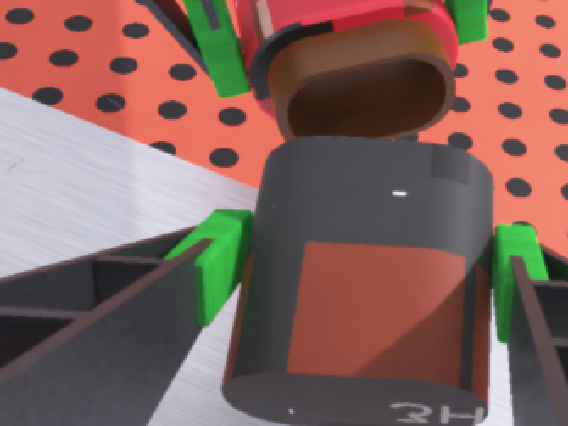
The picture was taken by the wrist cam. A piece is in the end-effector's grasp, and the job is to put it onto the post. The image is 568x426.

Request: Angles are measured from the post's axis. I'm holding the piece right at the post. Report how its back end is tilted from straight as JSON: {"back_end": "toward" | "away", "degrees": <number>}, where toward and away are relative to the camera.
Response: {"back_end": "away", "degrees": 5}

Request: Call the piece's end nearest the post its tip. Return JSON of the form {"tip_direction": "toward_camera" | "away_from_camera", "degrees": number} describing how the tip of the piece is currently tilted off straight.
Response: {"tip_direction": "toward_camera", "degrees": 5}

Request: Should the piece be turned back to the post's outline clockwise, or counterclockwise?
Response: counterclockwise

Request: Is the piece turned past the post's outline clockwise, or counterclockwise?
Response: clockwise

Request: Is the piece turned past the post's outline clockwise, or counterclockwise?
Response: clockwise

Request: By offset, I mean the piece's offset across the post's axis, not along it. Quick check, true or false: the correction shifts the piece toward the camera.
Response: False

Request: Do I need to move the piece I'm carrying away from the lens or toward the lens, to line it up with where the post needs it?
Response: I need to move it away from the lens.

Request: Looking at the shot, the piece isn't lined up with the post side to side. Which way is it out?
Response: Left

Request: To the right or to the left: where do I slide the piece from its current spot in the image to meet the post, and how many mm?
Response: To the right, 2 mm

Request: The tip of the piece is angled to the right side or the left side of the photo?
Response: It is angled to the right side.

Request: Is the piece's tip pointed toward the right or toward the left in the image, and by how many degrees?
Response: Toward the right, 19°
